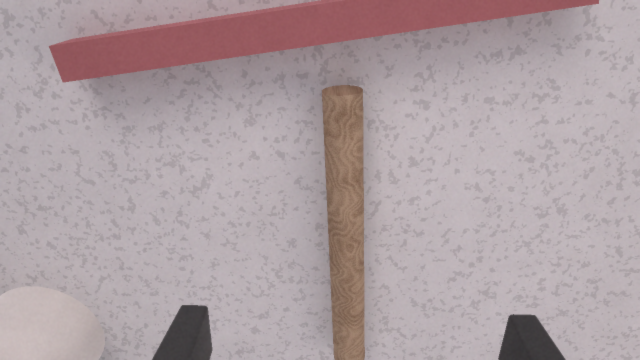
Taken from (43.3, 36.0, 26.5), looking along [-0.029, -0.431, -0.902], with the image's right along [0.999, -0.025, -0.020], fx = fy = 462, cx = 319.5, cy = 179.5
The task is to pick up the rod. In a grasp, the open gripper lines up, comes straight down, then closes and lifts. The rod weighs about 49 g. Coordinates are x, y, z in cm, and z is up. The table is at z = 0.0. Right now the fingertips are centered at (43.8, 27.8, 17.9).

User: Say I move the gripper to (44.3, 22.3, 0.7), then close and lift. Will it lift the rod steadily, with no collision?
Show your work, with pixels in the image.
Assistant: Open fingertips: (292, 199) and (404, 202)
Their height above the table: 0.7 cm
Way in: clear.
The fingers overlap it by 1.6 cm from their tips.
Width at the pads: 2.3 cm
Once gripped, the pads press on it head-on.
Weight: about 49 g
Center of mass: (346, 242), 2.8 cm horizontally from the middle of where it's gripped
The pads can hold that.
Answer: Yes.
